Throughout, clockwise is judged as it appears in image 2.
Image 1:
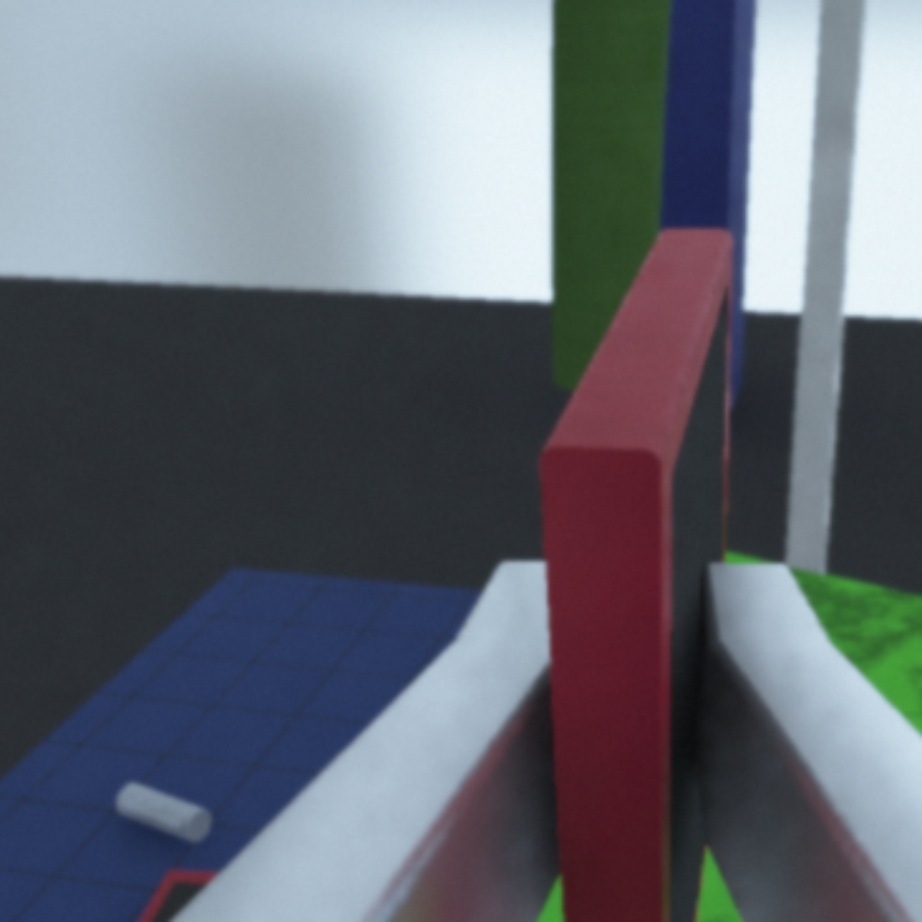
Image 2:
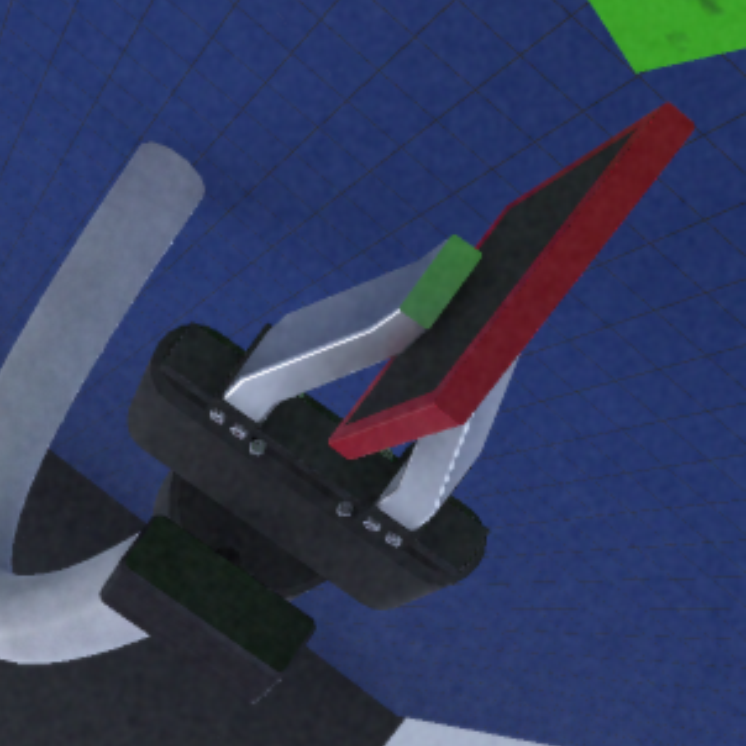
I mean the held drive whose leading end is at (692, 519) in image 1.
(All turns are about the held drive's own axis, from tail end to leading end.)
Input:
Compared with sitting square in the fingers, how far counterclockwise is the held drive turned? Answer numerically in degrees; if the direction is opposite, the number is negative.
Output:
-1
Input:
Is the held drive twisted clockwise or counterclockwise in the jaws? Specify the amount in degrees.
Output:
1 degree clockwise
